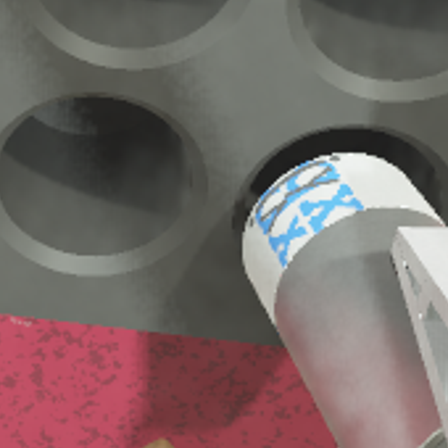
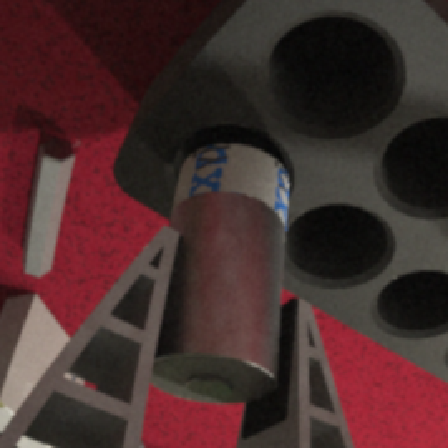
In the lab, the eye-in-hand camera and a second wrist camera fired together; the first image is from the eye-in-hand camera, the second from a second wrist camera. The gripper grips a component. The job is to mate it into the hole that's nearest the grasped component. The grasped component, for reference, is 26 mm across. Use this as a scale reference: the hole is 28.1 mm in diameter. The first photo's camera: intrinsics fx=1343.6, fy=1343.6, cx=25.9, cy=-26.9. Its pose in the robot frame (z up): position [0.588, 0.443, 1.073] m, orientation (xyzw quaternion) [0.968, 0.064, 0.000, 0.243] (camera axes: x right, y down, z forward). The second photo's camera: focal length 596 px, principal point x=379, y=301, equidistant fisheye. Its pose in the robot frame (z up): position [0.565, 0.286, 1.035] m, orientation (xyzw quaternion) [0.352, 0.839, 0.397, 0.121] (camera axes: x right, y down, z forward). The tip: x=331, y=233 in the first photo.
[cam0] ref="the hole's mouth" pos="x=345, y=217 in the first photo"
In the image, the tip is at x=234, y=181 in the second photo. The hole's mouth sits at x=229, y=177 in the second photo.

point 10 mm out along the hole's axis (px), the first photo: x=358, y=264
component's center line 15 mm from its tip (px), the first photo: x=373, y=298
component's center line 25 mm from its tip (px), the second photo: x=221, y=271
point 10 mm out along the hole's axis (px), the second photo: x=224, y=203
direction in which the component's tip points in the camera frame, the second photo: [-0.03, -0.87, 0.49]
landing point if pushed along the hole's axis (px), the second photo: x=236, y=170
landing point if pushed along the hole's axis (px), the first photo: x=326, y=214
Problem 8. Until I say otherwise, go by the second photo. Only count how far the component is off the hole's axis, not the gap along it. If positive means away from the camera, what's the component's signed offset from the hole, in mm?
-2.4 mm
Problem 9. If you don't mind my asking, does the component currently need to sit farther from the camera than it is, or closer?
farther
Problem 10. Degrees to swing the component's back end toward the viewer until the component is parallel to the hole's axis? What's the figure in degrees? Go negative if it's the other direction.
+12
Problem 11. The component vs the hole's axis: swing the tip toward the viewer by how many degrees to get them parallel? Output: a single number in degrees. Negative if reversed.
-12
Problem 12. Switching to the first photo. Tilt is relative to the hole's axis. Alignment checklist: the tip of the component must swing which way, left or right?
right
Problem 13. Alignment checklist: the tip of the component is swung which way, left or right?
left
